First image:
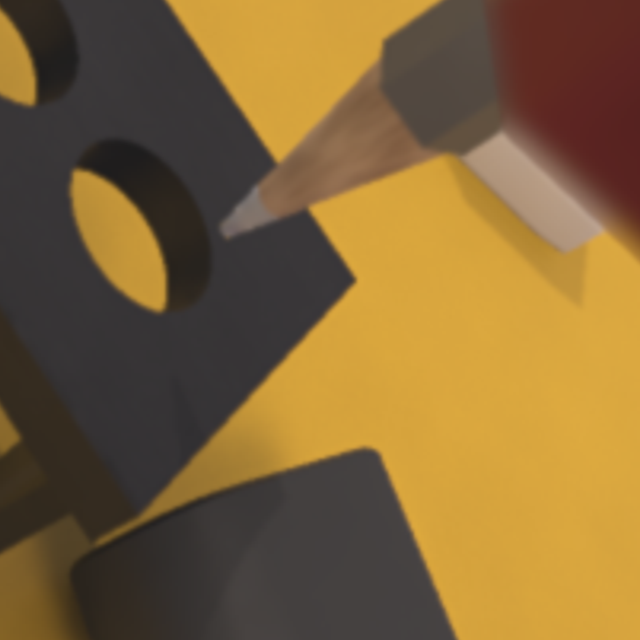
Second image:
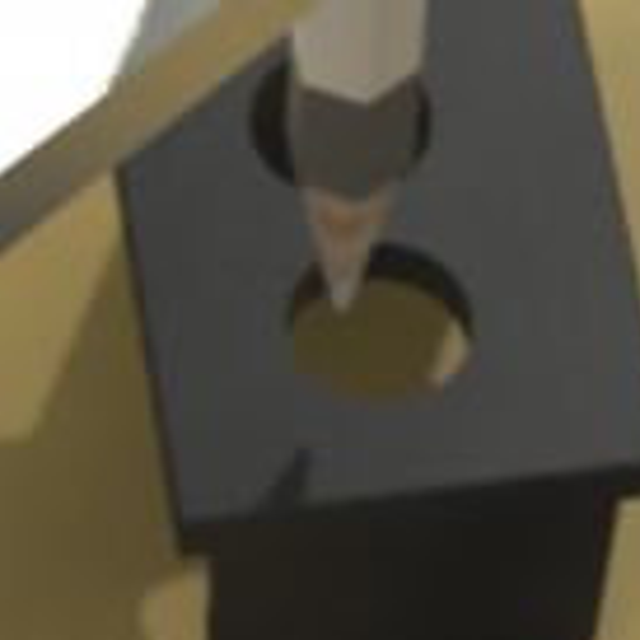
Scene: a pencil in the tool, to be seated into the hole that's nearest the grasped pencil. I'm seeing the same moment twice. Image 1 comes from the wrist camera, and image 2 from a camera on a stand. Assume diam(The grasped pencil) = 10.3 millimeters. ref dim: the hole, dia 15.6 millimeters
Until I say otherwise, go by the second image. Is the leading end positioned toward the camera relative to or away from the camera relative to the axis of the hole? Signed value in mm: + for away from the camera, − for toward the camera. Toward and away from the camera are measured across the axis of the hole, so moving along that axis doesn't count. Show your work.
The second image: leading end at (341, 304), hole at (379, 322)
The first image: leading end at (225, 230), hole at (144, 223)
Let g be the gap along the axis, d the offset away from the second image's camera, and s the offset to the right in the second image
s ≈ -3.2 mm
In the second image it looks 1.2 mm out along the axis: 0.54 g + 0.84 d + 0.01 s = 1.2
In the first image it looks 5.0 mm out along the axis: 0.8 g + 0.1 d + 0.59 s = 5.0
Solving: g = 9.2 mm, d = -4.4 mm
Answer: -4.4
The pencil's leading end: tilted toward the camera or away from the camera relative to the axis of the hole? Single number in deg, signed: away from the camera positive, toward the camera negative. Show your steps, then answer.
Leading end at (341, 304)
30 mm back along its center line: (353, 78)
If it were straight, that would be at (357, 84)
The difference has a component of 5.8 px away from the camera
At about 11.14 px/mm, that's 5.8 / 11.14 = 0.5 mm
Its tail end leans asin(0.5 / 30) = 1° that way, so its leading end points toward the camera
Answer: -1
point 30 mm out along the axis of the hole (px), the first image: (414, 45)
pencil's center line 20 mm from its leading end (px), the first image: (411, 105)
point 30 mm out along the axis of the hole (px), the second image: (398, 108)
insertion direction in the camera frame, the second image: [0.03, 0.36, 0.93]
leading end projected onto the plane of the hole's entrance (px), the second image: (336, 366)
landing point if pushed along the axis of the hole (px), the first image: (145, 282)
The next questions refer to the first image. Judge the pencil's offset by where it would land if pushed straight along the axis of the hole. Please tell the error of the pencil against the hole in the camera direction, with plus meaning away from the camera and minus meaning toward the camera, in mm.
-3.9 mm
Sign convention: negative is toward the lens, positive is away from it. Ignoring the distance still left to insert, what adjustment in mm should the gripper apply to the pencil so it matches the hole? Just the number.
3.9
